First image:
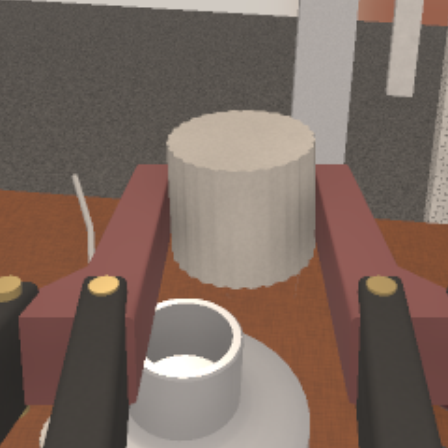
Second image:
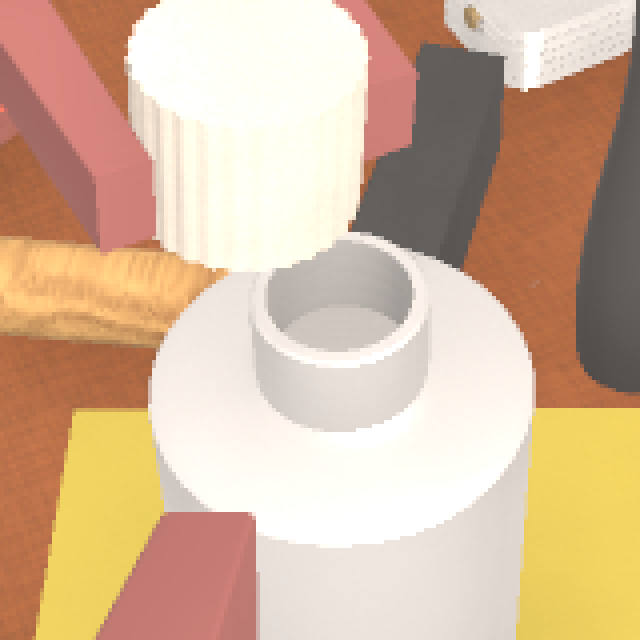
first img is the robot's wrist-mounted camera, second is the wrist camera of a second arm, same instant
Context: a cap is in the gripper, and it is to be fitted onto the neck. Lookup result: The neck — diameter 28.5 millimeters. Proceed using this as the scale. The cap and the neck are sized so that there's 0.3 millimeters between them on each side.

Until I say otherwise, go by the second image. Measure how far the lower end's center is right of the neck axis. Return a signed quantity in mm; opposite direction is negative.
-12.8
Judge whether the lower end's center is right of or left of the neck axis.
left
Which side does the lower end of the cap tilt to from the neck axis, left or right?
left
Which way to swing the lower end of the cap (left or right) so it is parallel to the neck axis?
right
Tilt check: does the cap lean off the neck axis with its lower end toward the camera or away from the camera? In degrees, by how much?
toward, 1°
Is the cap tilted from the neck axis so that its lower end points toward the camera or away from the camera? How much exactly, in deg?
toward, 1°
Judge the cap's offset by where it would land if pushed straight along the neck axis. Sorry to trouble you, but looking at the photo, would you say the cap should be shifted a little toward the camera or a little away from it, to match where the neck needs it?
away
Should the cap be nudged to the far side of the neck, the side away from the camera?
Yes
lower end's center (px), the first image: (243, 244)
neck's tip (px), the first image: (185, 334)
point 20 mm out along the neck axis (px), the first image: (187, 262)
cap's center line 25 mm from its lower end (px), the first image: (241, 143)
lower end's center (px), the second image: (247, 191)
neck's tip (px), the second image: (339, 294)
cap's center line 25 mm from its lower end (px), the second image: (248, 58)
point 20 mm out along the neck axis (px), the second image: (336, 205)
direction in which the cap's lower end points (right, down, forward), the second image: [-0.09, 0.75, 0.65]
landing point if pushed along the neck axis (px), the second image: (258, 314)
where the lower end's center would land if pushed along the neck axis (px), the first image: (238, 344)
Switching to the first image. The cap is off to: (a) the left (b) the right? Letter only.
b
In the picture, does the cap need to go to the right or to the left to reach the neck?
It needs to go to the left.
